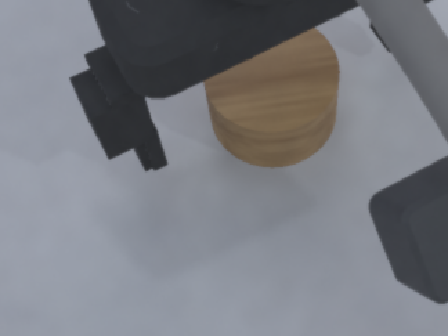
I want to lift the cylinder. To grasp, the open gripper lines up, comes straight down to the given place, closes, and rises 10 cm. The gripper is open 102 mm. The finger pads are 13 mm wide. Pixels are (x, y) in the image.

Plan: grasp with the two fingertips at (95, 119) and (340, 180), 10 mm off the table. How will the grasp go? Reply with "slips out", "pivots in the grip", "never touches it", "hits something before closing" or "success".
slips out
